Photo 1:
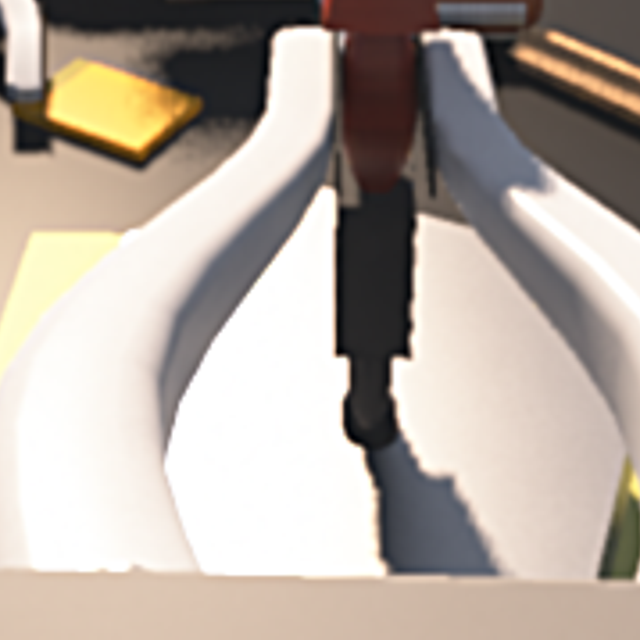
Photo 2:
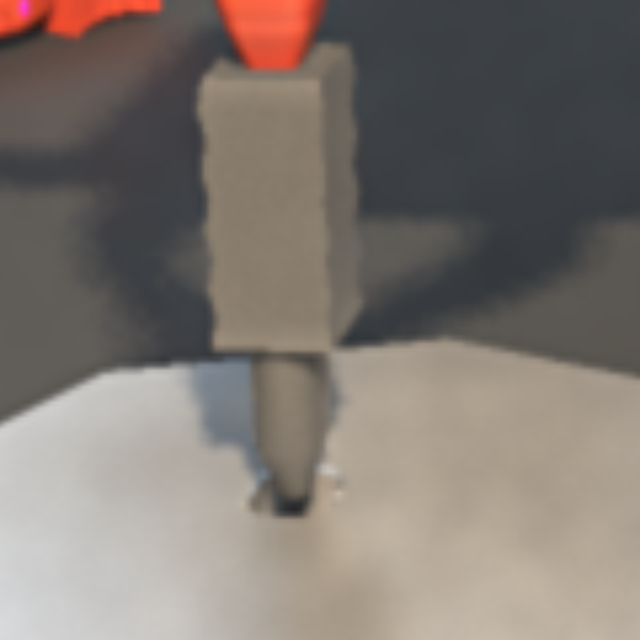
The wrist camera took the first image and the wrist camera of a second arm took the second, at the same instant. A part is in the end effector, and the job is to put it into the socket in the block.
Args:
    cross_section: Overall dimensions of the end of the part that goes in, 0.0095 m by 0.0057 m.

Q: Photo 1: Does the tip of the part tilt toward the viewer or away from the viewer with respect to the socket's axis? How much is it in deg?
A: 0°
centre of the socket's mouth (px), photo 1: (369, 415)
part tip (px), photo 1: (368, 415)
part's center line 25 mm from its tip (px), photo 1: (373, 253)
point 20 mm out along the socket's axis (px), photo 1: (373, 286)
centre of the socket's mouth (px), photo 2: (293, 490)
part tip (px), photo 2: (296, 488)
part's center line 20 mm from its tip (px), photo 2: (285, 257)
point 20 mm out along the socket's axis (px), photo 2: (282, 260)
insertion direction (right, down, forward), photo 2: [0.04, 0.86, 0.51]
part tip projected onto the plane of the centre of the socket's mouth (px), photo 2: (296, 489)
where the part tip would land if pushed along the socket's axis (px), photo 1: (368, 416)

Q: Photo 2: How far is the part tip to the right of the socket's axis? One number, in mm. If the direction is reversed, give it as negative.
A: 0.2
